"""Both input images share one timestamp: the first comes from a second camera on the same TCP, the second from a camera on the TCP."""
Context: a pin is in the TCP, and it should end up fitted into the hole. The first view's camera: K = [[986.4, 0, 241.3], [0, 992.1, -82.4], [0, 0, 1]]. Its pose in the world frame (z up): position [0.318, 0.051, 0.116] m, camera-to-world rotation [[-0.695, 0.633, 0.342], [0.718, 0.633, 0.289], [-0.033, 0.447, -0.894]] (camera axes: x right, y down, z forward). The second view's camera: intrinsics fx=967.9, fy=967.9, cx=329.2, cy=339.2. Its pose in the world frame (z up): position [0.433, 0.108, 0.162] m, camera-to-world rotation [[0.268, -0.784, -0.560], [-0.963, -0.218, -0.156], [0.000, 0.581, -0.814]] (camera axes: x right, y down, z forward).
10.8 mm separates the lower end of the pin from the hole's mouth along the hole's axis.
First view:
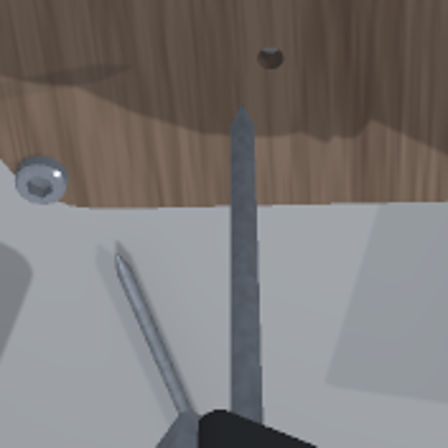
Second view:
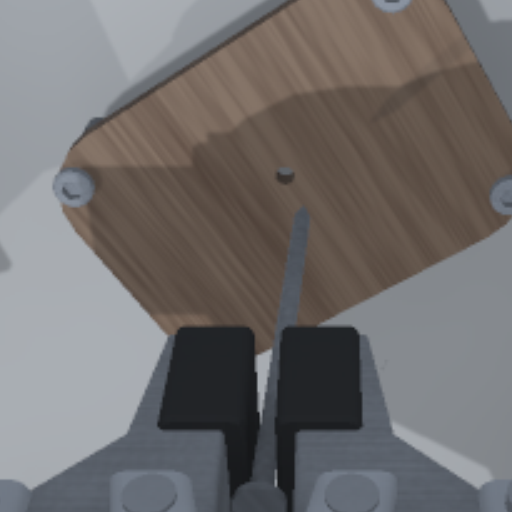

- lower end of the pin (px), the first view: (242,105)
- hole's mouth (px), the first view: (270,58)
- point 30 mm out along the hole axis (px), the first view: (267,255)
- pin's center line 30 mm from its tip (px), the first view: (245,352)
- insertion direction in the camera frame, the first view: [0.03, -0.45, 0.89]
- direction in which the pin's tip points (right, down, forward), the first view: [-0.01, -0.47, 0.88]
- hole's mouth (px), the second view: (285,175)
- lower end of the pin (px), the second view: (303,206)
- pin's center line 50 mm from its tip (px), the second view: (271,423)
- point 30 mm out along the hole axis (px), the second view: (276,275)
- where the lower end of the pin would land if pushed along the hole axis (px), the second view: (305,175)
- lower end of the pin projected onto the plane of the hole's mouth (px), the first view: (245,47)
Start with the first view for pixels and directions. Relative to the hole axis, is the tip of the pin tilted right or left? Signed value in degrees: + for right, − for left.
-2
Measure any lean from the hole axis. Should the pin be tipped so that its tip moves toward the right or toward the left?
Its tip should move toward the right.
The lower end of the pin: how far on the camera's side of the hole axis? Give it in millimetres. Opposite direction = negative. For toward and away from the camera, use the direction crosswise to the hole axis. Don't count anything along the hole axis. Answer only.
1.4
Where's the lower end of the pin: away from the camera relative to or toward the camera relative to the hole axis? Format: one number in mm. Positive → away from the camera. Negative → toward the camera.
-1.4
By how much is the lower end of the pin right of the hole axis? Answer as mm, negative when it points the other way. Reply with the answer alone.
-2.9
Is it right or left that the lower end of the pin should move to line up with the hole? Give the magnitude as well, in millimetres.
right, 2.9 mm
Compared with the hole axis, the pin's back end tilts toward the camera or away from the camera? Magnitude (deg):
away, 1°
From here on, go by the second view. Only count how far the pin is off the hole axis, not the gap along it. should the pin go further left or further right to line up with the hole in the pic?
further left
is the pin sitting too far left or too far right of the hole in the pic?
too far right
